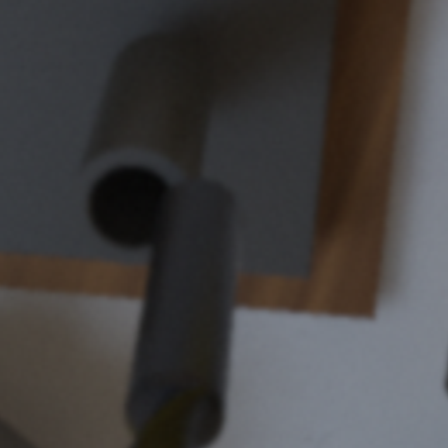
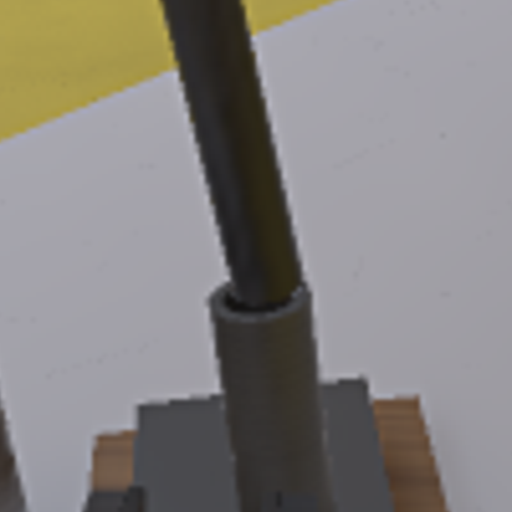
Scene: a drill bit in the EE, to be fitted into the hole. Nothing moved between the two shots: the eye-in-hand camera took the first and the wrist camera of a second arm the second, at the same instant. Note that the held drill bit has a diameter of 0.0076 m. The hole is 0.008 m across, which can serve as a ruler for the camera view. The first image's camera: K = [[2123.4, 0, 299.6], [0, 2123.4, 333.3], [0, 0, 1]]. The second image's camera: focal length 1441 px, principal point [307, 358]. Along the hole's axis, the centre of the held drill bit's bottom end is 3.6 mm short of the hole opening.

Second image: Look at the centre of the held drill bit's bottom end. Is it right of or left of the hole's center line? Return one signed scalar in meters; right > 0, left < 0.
0.001
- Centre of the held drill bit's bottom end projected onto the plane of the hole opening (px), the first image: [202, 199]
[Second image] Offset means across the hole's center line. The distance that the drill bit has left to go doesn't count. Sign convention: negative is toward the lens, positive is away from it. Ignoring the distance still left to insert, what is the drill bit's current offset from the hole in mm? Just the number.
-6
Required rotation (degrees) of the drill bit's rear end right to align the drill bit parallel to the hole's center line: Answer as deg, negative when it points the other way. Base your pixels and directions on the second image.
5
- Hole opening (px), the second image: [259, 296]
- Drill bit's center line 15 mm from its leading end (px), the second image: [239, 161]
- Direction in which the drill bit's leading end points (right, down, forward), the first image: [0.01, -0.49, 0.87]
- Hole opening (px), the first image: [132, 207]
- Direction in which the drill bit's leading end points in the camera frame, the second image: [0.19, 0.84, 0.50]
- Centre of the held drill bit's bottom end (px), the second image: [270, 291]
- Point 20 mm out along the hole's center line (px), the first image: [113, 292]
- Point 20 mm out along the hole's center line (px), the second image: [237, 124]
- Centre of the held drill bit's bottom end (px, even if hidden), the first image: [200, 213]
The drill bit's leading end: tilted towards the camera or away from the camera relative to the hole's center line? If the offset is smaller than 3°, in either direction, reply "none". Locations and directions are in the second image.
none
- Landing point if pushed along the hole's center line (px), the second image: [274, 321]
